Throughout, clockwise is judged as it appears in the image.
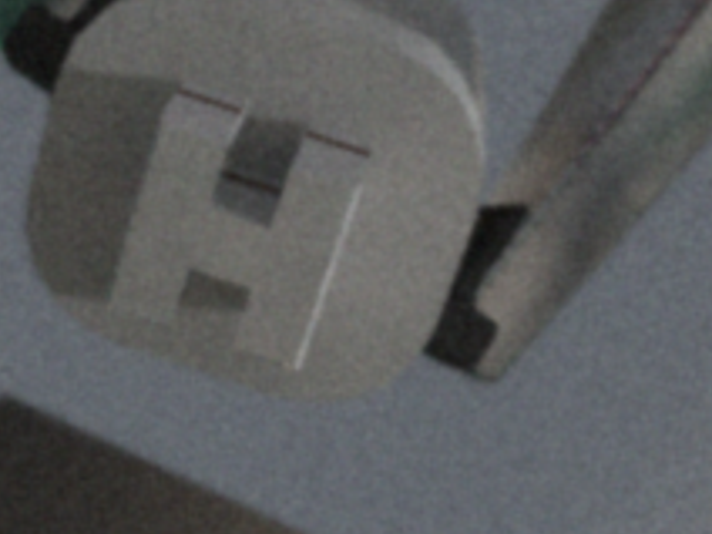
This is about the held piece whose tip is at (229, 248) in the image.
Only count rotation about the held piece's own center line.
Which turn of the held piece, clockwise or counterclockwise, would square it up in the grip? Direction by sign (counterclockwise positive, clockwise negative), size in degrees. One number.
-17
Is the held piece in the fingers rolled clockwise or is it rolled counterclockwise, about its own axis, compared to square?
Counterclockwise
